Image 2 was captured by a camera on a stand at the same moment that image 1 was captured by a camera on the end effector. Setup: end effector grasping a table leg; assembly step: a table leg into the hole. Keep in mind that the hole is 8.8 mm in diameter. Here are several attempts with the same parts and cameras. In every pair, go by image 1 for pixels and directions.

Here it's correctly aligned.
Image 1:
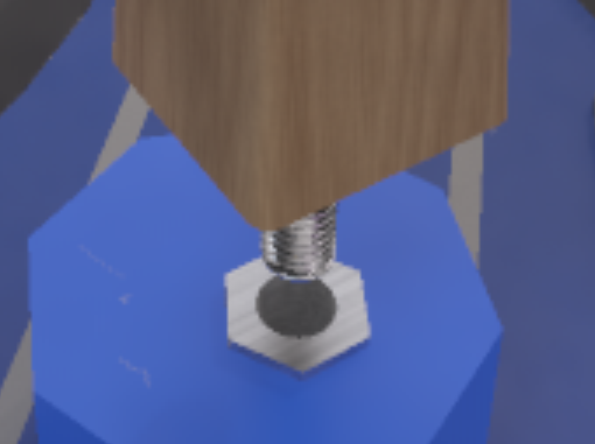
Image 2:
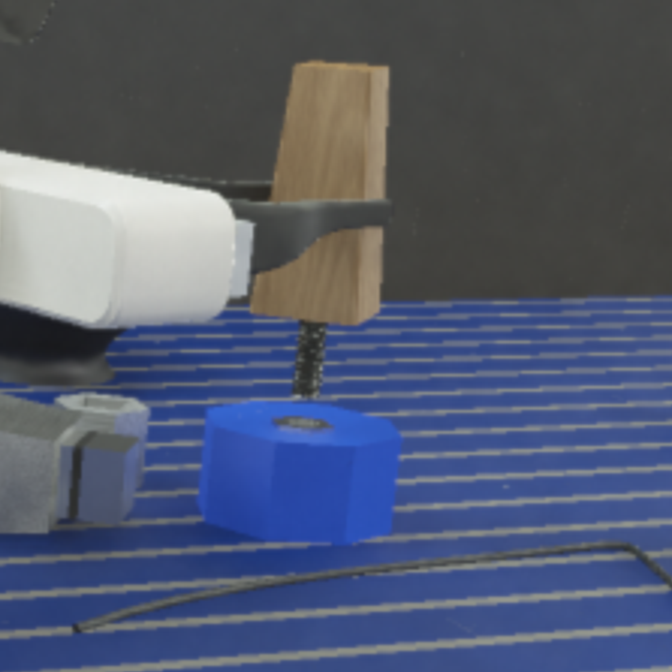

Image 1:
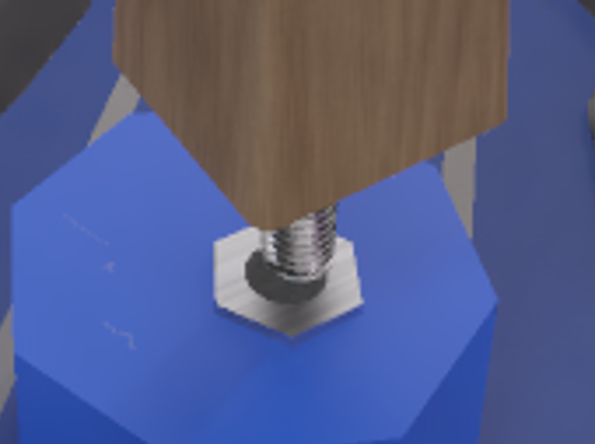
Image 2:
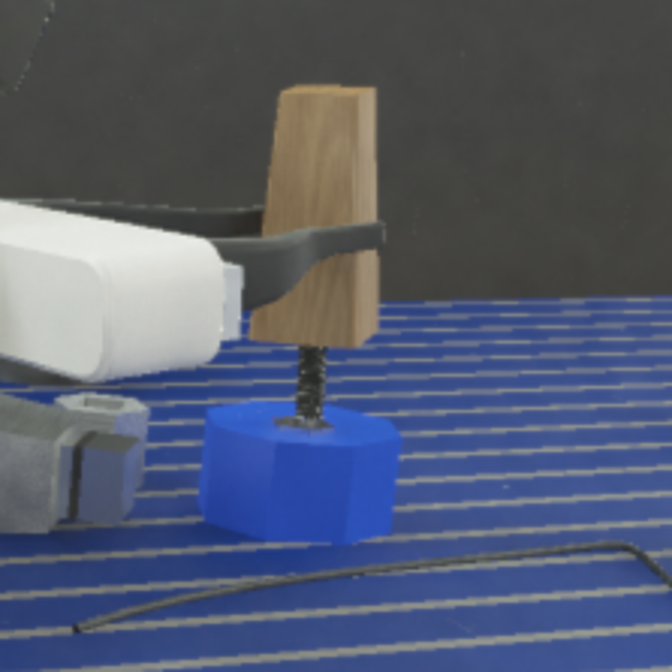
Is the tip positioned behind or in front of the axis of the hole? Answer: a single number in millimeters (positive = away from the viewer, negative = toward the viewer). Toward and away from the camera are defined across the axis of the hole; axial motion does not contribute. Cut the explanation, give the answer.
1.1
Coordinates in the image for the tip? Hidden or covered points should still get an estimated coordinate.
[297, 254]
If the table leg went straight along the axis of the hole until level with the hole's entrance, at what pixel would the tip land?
[297, 265]

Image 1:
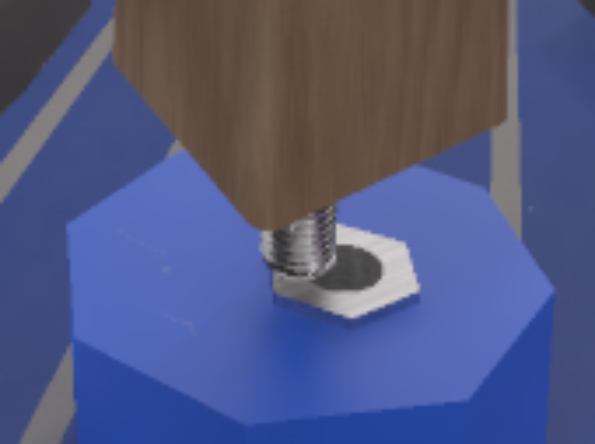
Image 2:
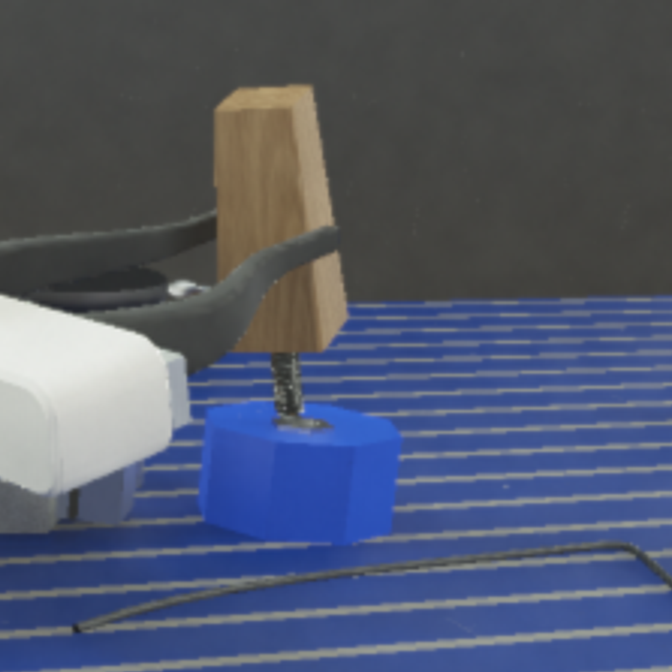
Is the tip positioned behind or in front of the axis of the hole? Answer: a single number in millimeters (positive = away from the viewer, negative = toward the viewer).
-0.9
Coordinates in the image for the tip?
[297, 254]
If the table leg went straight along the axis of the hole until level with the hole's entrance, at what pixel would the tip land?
[297, 270]

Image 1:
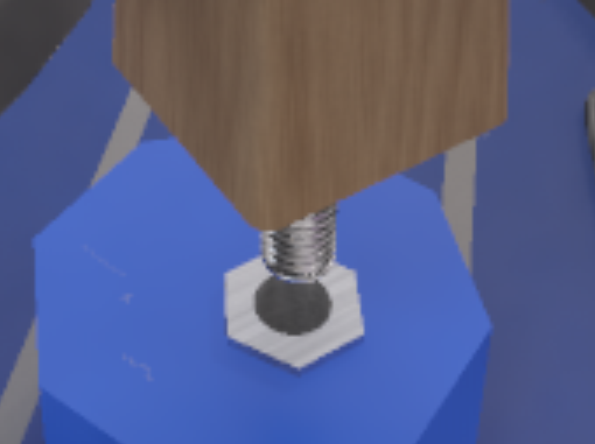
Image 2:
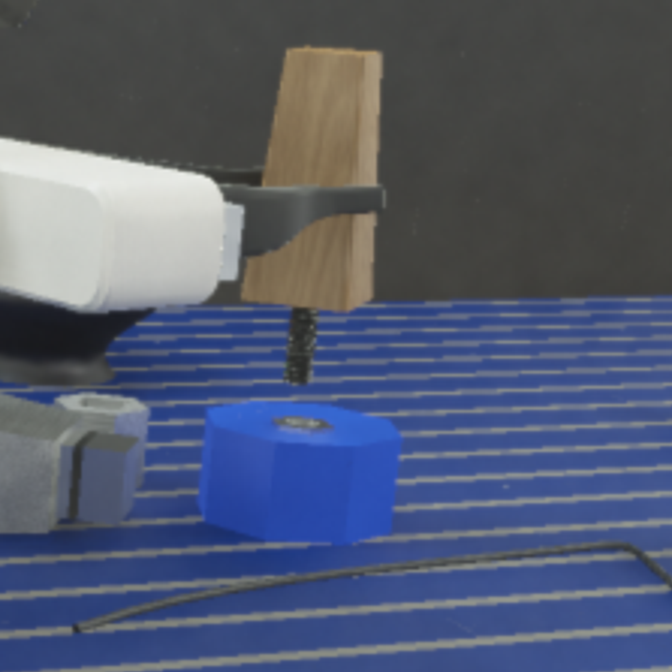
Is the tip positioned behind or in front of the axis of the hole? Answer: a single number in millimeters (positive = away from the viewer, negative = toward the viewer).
-3.7
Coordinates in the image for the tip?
[297, 255]
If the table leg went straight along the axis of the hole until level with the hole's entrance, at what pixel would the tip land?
[295, 330]

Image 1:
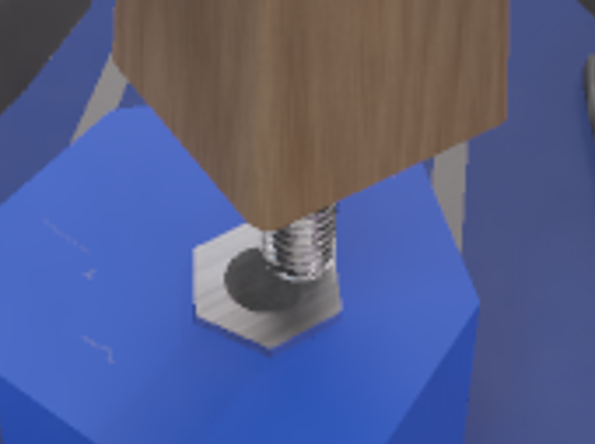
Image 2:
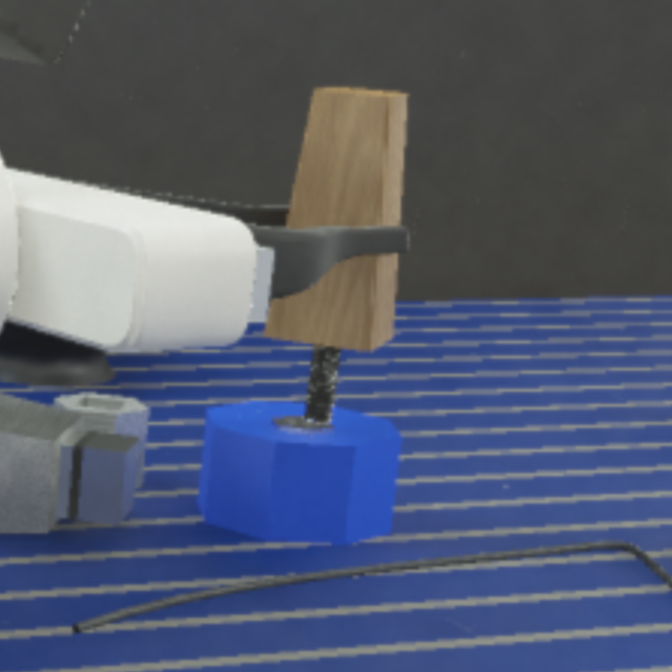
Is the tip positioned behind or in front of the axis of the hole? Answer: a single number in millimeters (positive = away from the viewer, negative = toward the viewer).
2.2
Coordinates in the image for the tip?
[297, 254]
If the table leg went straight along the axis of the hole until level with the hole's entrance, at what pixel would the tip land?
[297, 263]

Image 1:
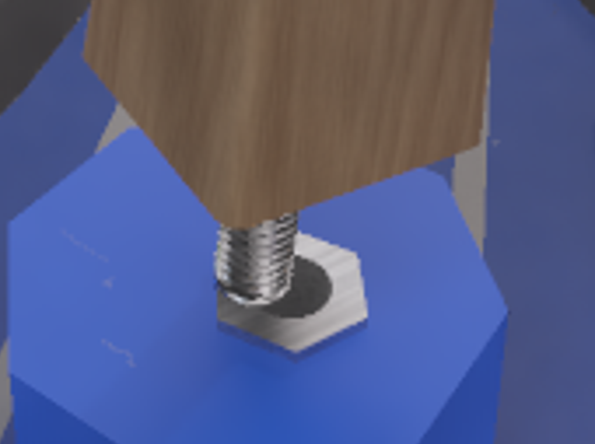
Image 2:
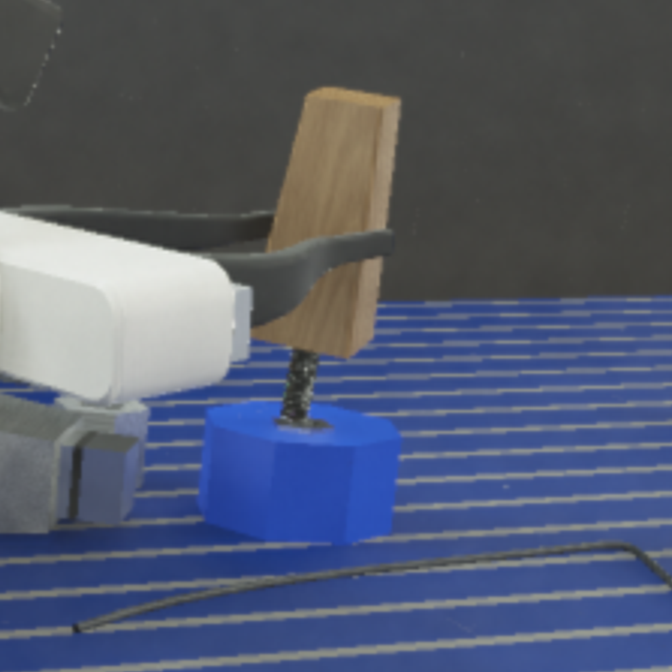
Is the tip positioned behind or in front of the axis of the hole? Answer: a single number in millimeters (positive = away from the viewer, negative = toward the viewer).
0.2
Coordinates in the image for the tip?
[251, 278]
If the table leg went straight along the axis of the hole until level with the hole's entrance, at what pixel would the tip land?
[251, 282]
